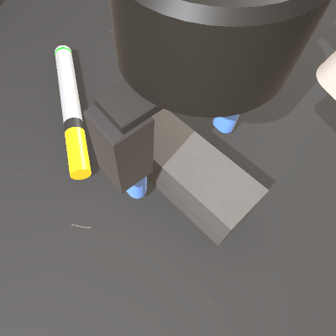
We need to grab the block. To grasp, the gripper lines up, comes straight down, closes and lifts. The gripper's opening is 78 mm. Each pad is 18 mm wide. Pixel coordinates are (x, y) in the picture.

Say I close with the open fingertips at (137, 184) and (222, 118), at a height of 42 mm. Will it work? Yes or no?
No
